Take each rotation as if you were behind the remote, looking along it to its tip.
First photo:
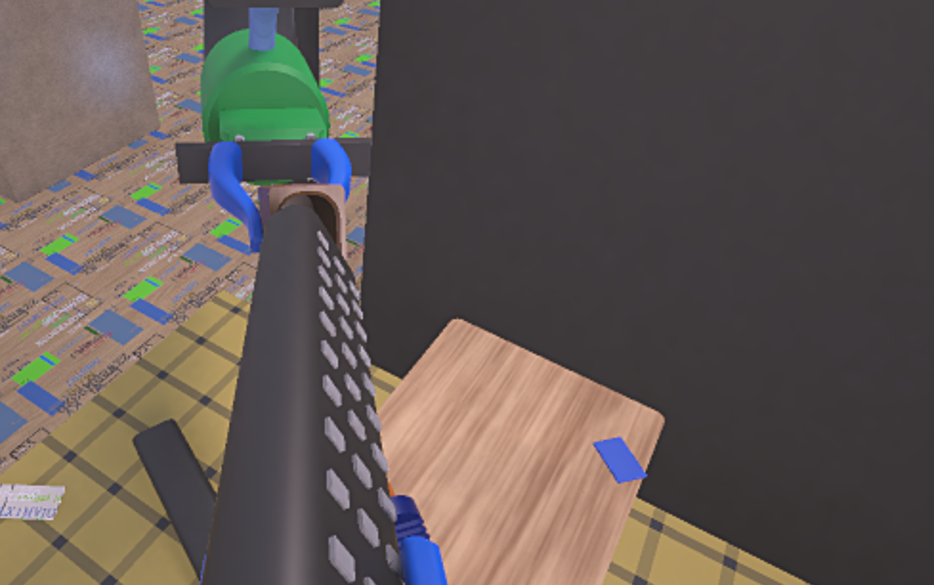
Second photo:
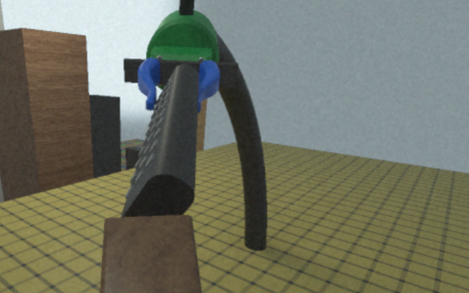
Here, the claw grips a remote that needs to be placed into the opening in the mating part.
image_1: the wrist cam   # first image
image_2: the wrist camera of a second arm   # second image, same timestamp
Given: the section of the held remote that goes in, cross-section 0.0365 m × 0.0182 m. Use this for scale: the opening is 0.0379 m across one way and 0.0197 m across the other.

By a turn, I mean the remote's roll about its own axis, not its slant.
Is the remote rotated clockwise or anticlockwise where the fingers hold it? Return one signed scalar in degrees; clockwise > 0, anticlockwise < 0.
-29.3
